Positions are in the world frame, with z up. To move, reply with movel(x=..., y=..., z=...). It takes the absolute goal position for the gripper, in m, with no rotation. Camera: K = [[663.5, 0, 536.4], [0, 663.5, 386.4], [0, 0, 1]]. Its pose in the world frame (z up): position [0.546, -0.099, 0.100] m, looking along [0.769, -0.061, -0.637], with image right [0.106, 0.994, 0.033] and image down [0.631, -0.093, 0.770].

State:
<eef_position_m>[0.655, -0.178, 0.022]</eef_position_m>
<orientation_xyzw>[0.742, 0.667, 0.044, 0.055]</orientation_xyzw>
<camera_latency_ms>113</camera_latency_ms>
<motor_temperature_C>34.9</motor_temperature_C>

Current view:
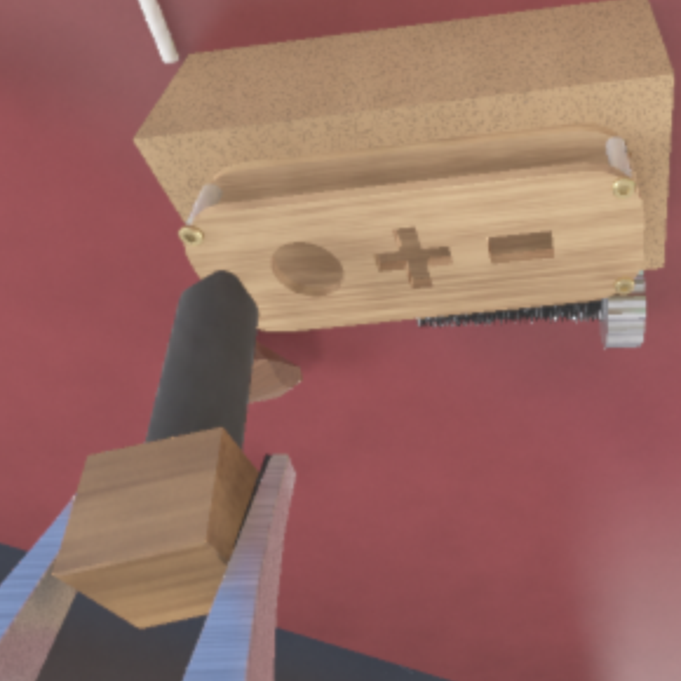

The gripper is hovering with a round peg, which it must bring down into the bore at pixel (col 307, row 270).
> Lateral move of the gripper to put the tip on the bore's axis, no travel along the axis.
movel(x=0.663, y=-0.161, z=0.022)
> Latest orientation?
[0.742, 0.667, 0.044, 0.055]
